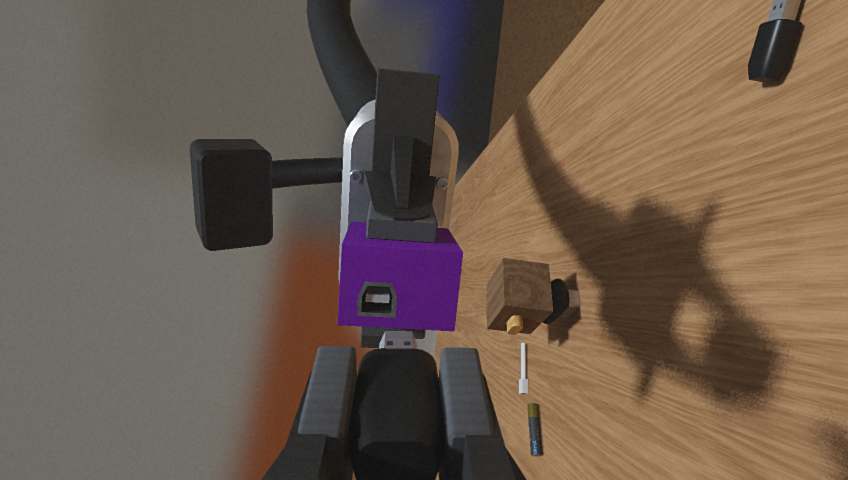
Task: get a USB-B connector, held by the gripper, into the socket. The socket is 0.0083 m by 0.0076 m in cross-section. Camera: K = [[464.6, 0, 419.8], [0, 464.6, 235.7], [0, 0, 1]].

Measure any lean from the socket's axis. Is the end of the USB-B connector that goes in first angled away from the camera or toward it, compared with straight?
toward

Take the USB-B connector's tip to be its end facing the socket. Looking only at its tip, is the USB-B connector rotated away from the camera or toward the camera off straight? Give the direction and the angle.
Toward the camera, 2°

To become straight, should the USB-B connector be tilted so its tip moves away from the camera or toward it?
It should be tilted so its tip moves away from the camera.

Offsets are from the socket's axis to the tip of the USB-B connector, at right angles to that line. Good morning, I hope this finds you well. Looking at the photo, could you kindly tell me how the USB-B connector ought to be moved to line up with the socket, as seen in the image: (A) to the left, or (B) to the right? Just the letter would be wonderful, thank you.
A

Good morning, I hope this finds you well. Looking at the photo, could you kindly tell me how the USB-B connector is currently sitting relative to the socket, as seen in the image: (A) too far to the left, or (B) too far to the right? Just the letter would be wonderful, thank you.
B

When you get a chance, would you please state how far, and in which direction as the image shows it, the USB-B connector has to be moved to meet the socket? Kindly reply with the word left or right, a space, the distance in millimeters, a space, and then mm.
left 5.0 mm

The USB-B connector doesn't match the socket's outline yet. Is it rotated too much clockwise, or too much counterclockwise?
It's rotated too much counterclockwise.

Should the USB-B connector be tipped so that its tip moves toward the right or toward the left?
Its tip should move toward the left.
